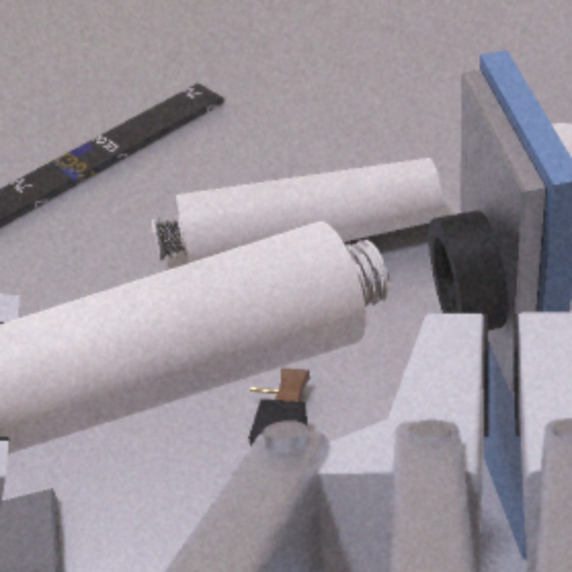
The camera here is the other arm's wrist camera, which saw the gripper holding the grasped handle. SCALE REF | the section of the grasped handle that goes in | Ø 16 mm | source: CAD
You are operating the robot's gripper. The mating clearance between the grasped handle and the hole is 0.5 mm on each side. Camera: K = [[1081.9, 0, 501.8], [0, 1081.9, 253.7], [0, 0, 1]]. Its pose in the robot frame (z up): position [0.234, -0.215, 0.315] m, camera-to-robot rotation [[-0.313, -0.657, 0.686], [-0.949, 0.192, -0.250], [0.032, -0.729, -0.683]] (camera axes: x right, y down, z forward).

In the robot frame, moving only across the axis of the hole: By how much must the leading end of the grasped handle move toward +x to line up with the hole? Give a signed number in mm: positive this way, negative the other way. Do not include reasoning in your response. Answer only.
-4.6
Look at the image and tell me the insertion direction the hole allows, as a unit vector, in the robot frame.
[0.00, -1.00, 0.00]
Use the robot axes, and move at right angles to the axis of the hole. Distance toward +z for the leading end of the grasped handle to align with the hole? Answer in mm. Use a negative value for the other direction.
-2.7
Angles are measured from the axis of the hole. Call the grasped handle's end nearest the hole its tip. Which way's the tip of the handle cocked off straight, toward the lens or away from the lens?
Away
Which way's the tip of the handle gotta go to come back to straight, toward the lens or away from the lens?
Toward
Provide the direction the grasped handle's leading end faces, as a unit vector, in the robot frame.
[0.25, -0.96, -0.09]
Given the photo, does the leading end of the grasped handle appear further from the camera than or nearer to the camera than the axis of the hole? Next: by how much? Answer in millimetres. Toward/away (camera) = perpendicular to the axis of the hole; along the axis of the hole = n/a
Unclear from this view: somewhere between 2.0 mm nearer and 9.0 mm further. A closer look or another angle would help.
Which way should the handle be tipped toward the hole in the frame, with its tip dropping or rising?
dropping
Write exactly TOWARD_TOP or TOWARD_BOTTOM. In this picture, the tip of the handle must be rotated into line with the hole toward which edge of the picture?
TOWARD_BOTTOM
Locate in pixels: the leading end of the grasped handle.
[375, 270]
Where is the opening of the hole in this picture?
[444, 278]
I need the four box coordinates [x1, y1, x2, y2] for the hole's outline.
[435, 243, 454, 311]
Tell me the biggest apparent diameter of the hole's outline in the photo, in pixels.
69
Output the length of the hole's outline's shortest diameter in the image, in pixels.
14
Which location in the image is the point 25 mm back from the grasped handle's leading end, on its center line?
[278, 301]
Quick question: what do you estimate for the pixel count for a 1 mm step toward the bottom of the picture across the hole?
4.1
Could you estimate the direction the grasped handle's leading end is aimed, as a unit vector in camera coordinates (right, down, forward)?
[0.84, -0.28, 0.47]
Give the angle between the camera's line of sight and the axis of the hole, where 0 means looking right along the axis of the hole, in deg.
78.8
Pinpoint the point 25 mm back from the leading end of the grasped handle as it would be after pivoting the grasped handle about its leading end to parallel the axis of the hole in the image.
[271, 291]
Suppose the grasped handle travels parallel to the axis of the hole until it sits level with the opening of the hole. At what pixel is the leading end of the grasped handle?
[439, 257]
